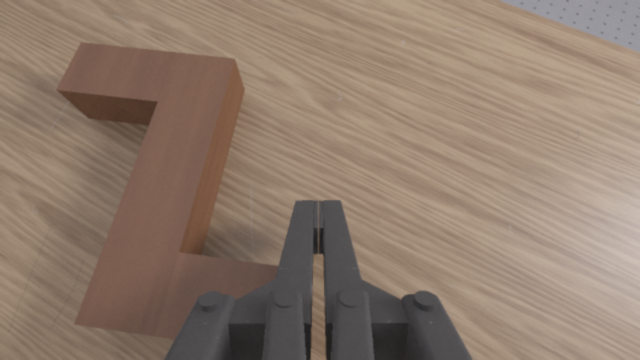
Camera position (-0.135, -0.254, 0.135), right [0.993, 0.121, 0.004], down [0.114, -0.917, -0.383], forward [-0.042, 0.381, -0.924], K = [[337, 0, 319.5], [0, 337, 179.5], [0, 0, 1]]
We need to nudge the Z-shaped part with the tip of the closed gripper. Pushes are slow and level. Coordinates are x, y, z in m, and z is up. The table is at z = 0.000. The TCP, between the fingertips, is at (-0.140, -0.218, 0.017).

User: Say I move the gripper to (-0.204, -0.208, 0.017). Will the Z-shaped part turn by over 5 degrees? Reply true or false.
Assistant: false

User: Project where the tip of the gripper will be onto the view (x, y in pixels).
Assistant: (155, 168)

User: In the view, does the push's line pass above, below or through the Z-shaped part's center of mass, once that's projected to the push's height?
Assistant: Through it

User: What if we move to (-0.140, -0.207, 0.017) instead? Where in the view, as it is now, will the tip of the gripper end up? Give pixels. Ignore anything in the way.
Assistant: (321, 184)

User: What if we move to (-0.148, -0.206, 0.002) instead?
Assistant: (302, 192)
